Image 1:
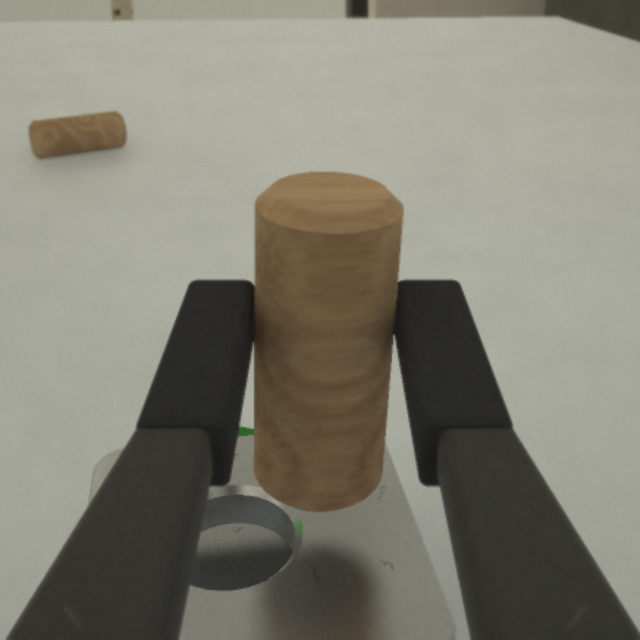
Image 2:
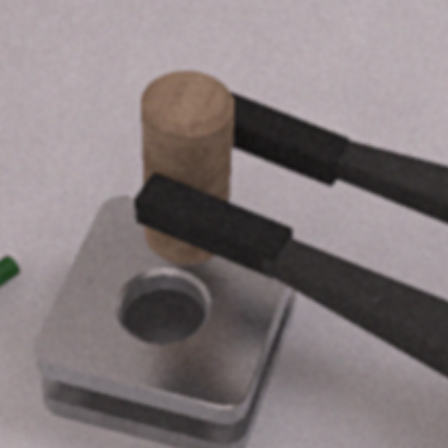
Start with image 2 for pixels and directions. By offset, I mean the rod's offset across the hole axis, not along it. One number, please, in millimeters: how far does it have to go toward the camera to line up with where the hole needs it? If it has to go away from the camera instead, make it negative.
+10.2 mm

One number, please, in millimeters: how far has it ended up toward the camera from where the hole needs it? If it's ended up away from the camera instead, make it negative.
-10.2 mm

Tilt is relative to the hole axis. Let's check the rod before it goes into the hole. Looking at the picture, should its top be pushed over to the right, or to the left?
Left

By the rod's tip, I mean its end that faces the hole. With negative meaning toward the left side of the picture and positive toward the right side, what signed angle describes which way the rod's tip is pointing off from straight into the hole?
-2°

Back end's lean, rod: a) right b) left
a

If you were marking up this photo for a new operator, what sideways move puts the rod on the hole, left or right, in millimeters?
Left, 5.2 mm
